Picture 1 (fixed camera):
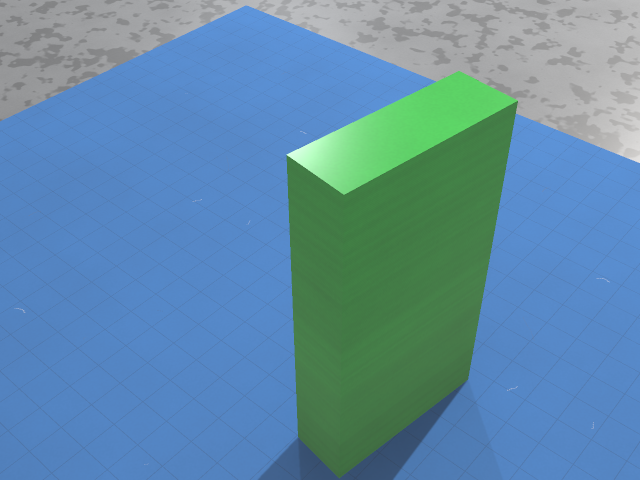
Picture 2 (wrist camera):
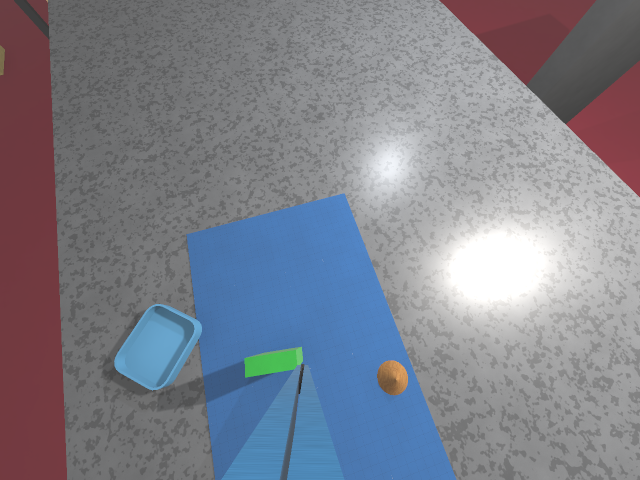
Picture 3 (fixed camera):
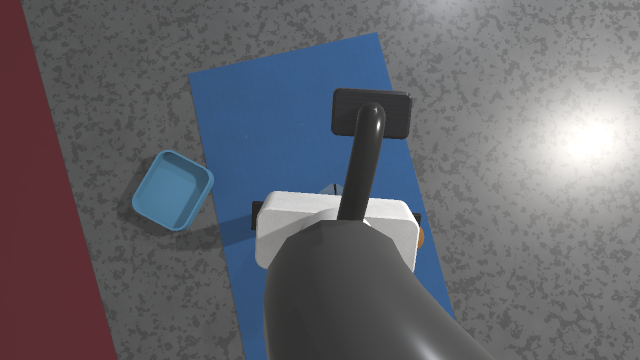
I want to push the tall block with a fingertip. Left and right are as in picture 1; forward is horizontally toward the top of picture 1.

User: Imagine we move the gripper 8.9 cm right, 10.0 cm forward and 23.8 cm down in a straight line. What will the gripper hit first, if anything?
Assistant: The table
